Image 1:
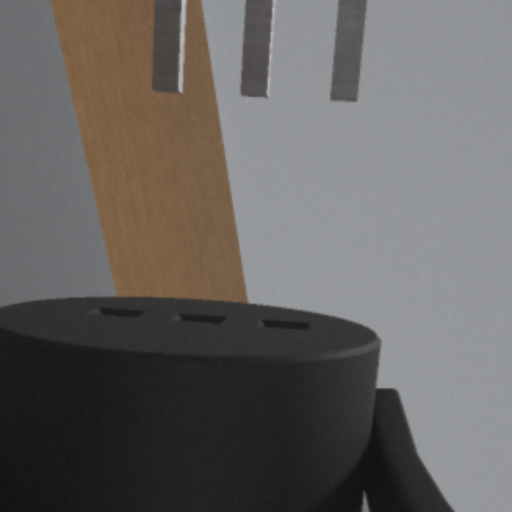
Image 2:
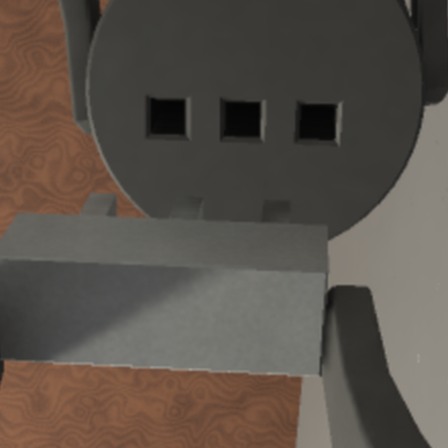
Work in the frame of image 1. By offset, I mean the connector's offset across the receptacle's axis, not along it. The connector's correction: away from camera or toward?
Toward the camera.
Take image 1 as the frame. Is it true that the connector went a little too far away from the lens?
Yes
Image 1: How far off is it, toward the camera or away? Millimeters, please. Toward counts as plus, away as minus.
-4 mm
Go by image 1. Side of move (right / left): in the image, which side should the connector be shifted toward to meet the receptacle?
Left
